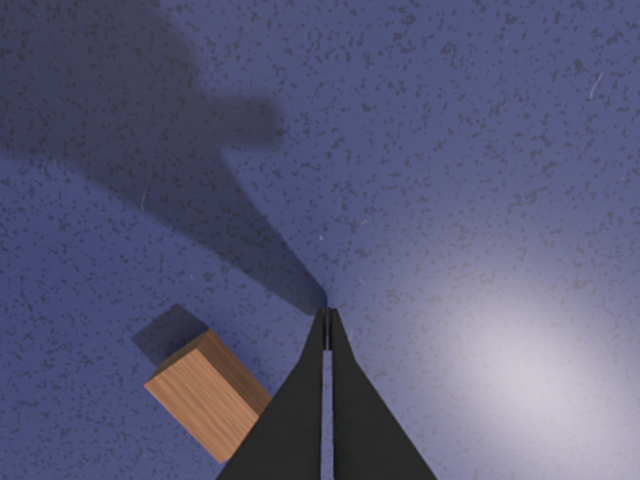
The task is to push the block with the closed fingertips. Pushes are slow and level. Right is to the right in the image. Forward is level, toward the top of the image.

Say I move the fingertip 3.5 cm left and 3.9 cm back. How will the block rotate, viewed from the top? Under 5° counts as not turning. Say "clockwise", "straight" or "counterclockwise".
clockwise

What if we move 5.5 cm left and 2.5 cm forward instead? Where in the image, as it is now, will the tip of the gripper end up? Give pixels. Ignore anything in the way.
[183, 257]

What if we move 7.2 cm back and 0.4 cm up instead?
[326, 474]

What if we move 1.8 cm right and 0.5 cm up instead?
[376, 326]

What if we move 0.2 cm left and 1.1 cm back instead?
[321, 344]
